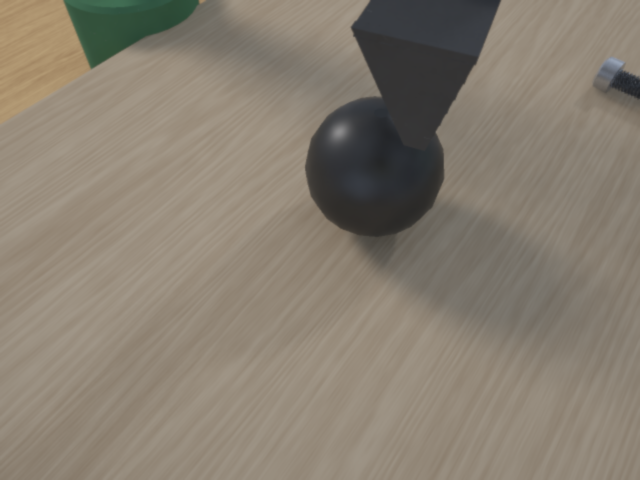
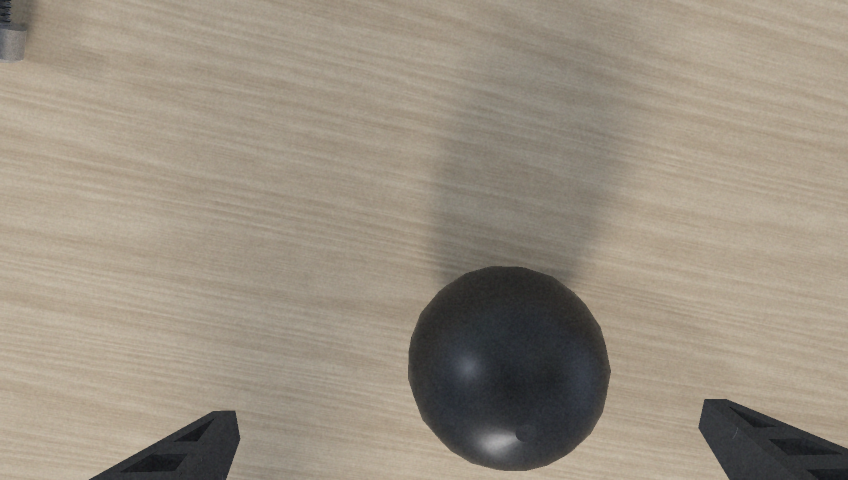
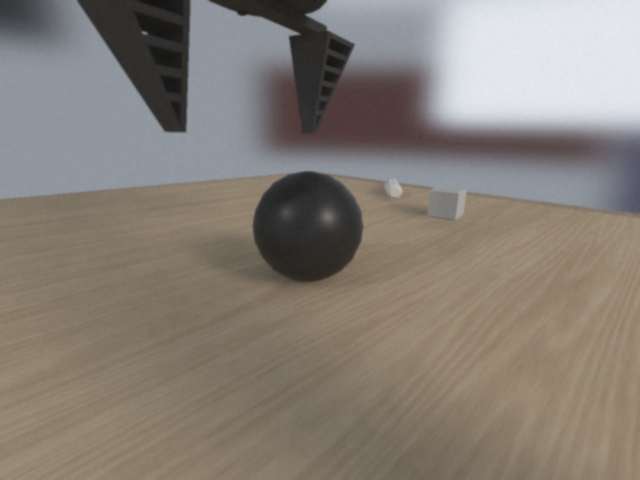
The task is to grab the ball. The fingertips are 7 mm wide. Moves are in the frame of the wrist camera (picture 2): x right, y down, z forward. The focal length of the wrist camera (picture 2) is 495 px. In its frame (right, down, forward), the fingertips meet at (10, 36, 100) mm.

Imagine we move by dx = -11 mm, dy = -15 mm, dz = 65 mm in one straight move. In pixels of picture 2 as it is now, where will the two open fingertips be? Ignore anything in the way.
(278, 307) and (559, 301)

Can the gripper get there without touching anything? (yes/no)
no

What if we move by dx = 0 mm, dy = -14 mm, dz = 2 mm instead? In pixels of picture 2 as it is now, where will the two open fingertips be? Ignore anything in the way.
(241, 352) and (695, 341)

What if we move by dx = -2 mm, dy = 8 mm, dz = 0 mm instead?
(229, 461) and (691, 450)

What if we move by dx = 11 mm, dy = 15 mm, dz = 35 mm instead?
(325, 429) and (668, 421)

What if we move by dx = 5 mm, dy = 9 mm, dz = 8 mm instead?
(272, 453) and (702, 442)

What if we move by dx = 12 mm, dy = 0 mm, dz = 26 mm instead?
(323, 386) and (691, 378)
